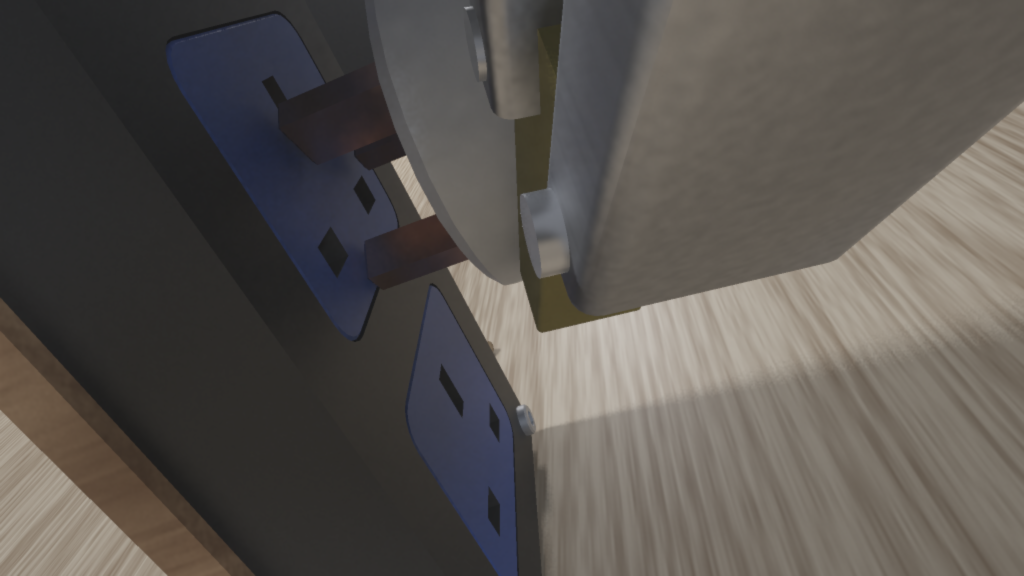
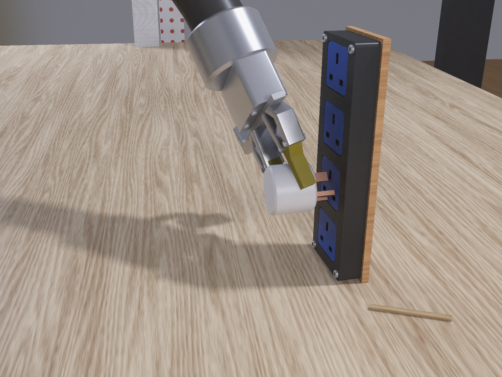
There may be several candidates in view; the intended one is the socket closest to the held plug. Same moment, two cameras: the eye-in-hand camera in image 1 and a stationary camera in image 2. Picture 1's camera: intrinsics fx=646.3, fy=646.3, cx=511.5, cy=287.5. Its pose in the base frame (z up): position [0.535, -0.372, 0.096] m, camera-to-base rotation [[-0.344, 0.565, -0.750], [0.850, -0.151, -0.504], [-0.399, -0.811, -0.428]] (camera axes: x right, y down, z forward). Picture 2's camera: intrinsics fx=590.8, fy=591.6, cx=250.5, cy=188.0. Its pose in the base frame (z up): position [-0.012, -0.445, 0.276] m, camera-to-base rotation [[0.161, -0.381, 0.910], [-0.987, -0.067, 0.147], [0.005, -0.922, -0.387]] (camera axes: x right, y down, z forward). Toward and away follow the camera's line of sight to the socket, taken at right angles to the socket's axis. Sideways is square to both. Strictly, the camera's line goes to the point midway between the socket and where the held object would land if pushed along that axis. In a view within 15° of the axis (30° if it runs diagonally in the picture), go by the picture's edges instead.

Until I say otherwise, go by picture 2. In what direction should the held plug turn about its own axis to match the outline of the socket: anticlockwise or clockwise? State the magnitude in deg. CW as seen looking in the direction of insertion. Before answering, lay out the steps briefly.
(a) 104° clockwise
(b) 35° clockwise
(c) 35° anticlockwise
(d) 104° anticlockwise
Across its tip, its midline runs from (326, 172) to (330, 197)
Matched to the socket, that would run from (329, 172) to (328, 197)
So it's rolled about 35° anticlockwise
So: b

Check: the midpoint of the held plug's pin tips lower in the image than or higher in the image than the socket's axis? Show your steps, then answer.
Tip at (328, 184), socket at (329, 182)
Gap along the axis ≈ 0.9 mm
Pushed straight in, it lands at (329, 184)
Its miss has a component of 2.0 px toward the bottom of the picture
Scale that way ≈ 1.15 px/mm
Offset = 2.0 / 1.15 = 1.7 mm
So: lower

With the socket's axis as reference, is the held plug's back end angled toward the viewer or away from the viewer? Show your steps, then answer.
If it were straight, the held plug would be seen about 69° from end-on
It's seen about 73° from end-on
Its back end leans 73 - 69 = 4° away from the viewer, so its tip points toward the viewer
So: away
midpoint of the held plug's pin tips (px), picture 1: (328, 169)
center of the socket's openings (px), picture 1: (315, 160)
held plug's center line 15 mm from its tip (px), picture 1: (426, 129)
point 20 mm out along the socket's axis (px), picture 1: (447, 100)
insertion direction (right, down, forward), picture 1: [-0.92, 0.36, 0.17]
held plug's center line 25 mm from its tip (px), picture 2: (300, 187)
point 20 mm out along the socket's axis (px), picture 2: (307, 184)
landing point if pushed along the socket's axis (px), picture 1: (323, 172)

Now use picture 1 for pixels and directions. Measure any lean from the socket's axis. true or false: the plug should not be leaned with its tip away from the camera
true

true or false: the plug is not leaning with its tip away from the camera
false

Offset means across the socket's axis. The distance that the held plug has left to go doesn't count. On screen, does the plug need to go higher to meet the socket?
Yes

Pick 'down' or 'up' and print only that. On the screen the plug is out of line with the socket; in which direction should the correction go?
up
